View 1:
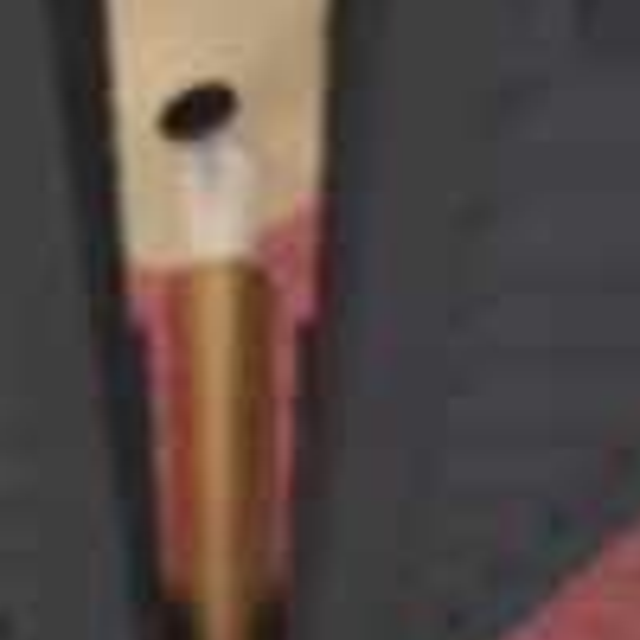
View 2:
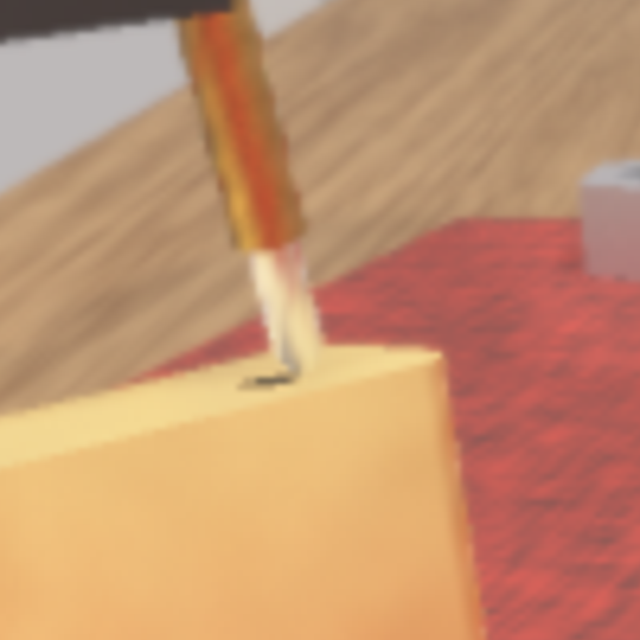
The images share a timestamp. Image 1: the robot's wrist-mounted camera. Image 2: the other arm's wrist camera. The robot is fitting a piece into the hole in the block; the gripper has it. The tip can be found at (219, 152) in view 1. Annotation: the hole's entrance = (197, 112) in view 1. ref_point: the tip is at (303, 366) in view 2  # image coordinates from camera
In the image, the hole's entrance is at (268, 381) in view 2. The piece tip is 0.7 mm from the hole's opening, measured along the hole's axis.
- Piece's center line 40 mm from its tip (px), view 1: (225, 569)
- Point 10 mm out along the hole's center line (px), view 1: (245, 220)
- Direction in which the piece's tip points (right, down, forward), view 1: [0.00, -0.83, 0.56]
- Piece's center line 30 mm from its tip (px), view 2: (233, 93)
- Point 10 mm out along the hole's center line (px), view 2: (252, 279)
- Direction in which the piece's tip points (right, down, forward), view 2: [0.25, 0.92, 0.30]
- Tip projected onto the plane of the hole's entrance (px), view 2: (305, 372)
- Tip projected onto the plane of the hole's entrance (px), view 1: (216, 145)
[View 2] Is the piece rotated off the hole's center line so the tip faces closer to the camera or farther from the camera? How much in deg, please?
Farther, 21°
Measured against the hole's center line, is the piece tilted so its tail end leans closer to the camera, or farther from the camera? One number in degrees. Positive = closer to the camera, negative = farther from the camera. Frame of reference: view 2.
21
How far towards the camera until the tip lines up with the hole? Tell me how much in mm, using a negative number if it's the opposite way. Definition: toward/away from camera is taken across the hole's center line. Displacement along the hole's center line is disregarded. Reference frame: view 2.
2
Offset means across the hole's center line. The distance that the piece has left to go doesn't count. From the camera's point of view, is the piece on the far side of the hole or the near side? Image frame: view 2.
The far side
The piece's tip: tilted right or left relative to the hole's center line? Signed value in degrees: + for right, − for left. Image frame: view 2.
5
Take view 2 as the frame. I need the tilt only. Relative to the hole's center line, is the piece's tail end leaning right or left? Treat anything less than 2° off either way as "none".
Left
